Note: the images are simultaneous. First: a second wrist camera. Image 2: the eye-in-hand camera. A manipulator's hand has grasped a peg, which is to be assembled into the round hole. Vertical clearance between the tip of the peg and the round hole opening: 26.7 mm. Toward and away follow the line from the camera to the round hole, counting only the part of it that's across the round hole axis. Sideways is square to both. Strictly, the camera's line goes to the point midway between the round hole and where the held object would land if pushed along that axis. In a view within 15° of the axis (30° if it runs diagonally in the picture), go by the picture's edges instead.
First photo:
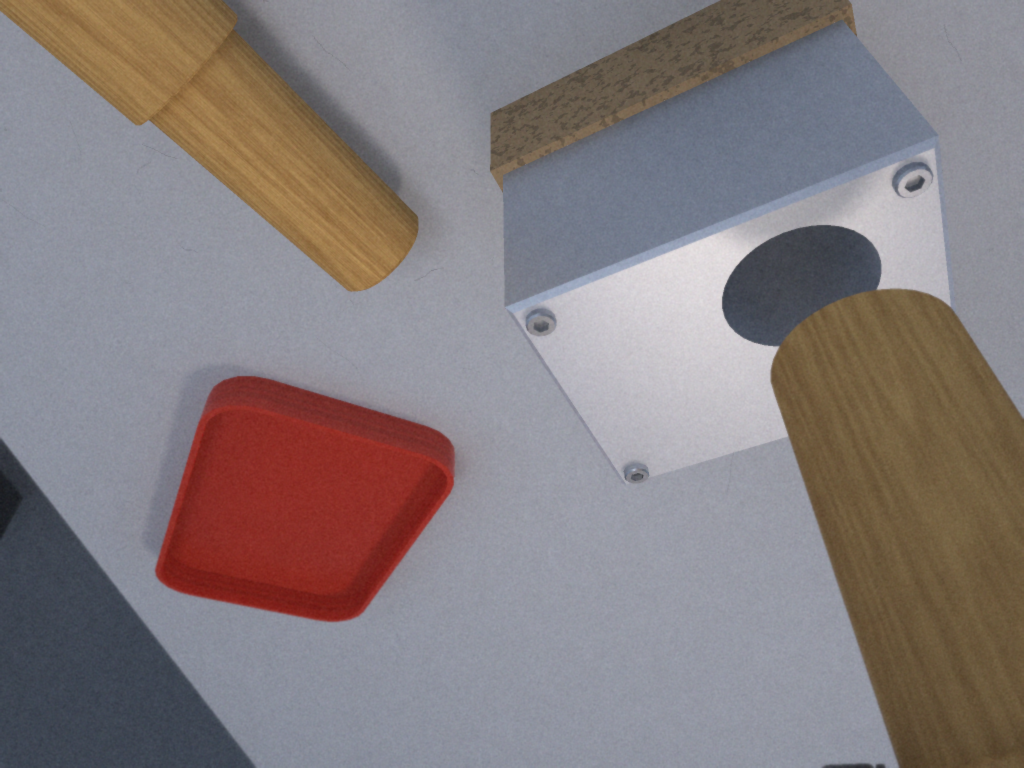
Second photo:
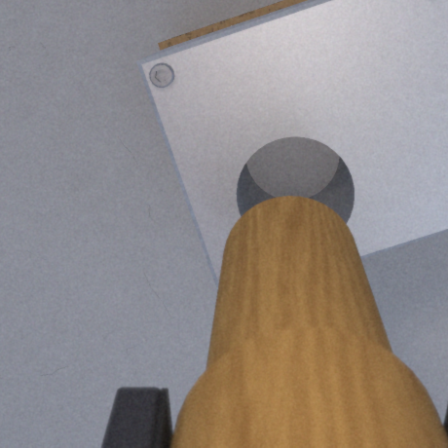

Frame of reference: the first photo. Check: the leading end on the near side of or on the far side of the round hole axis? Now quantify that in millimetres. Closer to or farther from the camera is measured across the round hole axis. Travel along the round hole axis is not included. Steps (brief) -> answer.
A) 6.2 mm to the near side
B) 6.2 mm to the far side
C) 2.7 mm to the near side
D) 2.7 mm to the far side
The first photo: leading end at x=861, y=355, round hole at x=800, y=290
The second photo: leading end at x=290, y=258, round hole at x=295, y=195
Let g be the gap along the axis, d the offset away from the first photo's camera, and s the offset to the right in the first photo
s ≈ 4.6 mm
In the first photo it looks 14.0 mm out along the axis: 0.69 g + 0.72 d - 0.01 s = 14.0
In the second photo it looks 14.1 mm out along the axis: 0.26 g - 0.9 d + 0.34 s = 14.1
Solving: g = 26.8 mm, d = -6.2 mm
Final answer: A

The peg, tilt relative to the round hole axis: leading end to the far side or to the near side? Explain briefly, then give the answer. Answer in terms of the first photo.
Leading end at x=861, y=355
50 mm back along its center line: x=993, y=635
If it were straight, that would be at x=999, y=640
The difference has a component of 5.8 px to the near side
At about 3.32 px/mm, that's 5.8 / 3.32 = 1.7 mm
Its rear end leans asin(1.7 / 50) = 2° that way, so its leading end points to the far side
Final answer: far side

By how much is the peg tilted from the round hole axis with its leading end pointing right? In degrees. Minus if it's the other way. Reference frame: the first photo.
0
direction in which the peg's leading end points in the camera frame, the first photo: [0.01, -0.70, 0.71]
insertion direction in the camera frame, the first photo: [-0.02, -0.72, 0.69]
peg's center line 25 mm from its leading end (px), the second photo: x=294, y=308
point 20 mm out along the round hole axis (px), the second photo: x=297, y=217
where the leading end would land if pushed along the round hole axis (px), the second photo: x=288, y=222
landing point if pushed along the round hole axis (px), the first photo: x=814, y=259

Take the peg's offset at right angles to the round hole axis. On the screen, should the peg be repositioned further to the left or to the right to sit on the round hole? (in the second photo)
It should be repositioned further to the right.

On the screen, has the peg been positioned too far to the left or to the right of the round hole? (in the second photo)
It has been positioned too far to the left.
